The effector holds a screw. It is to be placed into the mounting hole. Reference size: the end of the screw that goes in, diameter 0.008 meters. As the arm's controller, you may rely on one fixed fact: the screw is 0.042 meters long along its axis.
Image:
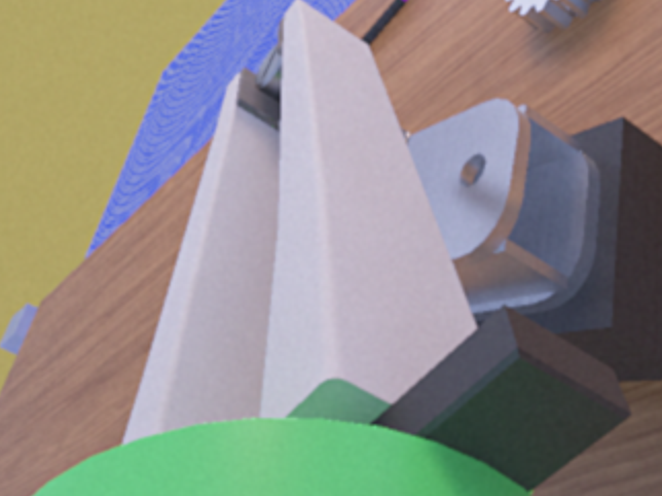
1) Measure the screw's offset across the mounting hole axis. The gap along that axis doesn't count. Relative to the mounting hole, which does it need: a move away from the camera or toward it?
toward
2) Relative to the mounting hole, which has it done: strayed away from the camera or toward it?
away
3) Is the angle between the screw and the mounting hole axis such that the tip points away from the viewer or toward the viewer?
toward
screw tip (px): (400, 145)
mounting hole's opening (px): (472, 170)
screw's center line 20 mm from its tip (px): (340, 106)
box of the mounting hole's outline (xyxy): [459, 153, 485, 186]
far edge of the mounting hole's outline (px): (463, 164)
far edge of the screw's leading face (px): (395, 141)
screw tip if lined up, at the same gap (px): (437, 147)
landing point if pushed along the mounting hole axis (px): (433, 165)
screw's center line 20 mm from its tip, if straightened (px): (341, 107)
